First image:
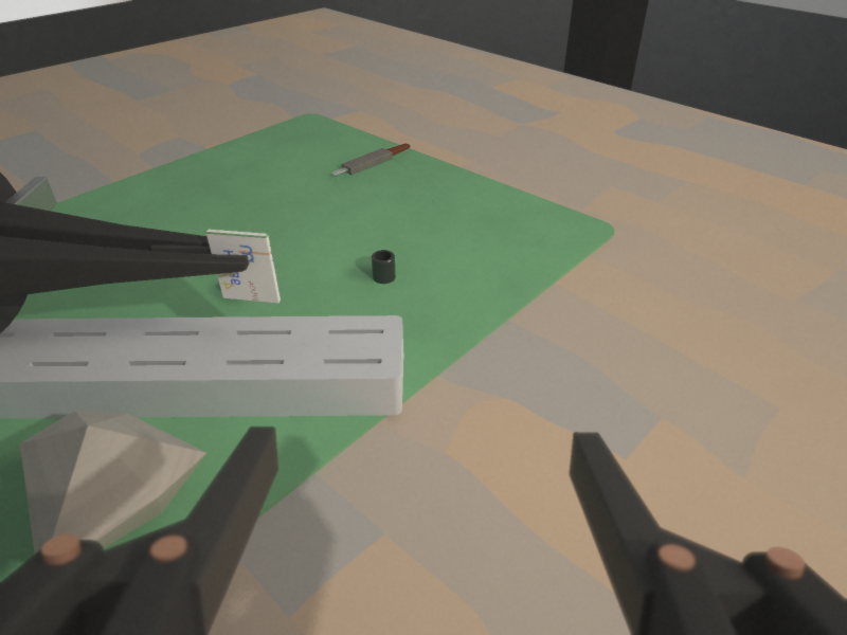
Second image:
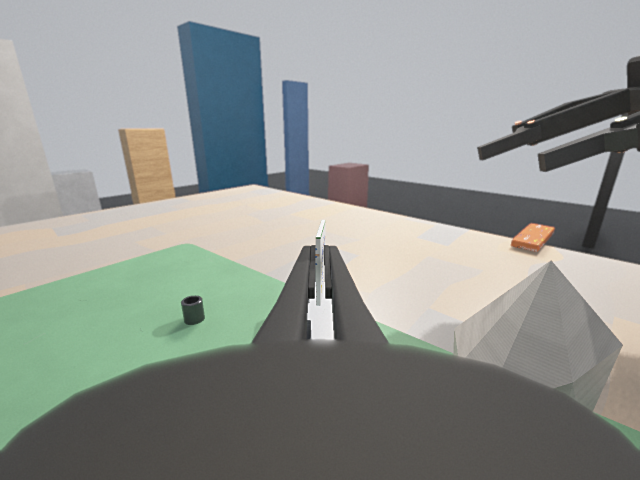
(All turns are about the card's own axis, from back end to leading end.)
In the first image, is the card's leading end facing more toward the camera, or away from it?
Away
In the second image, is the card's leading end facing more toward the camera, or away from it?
Away
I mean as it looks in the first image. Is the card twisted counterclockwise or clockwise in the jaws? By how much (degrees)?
Clockwise, 6 degrees
